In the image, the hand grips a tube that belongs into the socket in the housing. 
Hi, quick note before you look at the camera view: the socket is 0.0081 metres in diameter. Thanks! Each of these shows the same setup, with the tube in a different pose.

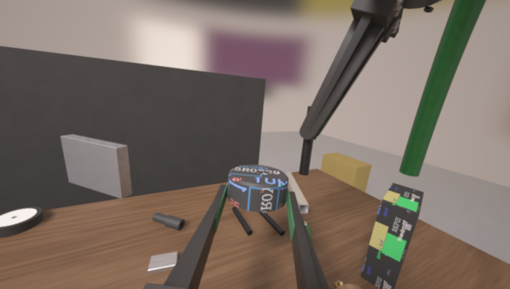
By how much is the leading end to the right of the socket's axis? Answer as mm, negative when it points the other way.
+32
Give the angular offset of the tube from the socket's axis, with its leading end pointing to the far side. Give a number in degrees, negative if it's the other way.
0
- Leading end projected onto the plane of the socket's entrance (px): (303,174)

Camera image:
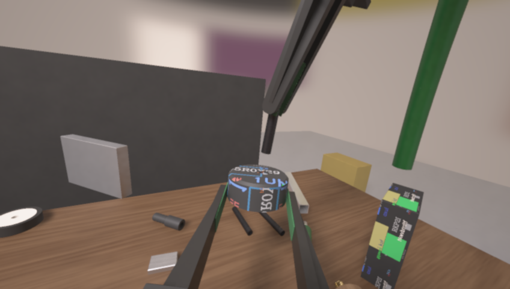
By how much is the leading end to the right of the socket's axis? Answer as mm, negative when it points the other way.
0
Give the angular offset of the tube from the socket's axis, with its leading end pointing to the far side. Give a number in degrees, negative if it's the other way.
+3
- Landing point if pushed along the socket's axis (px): (263,173)
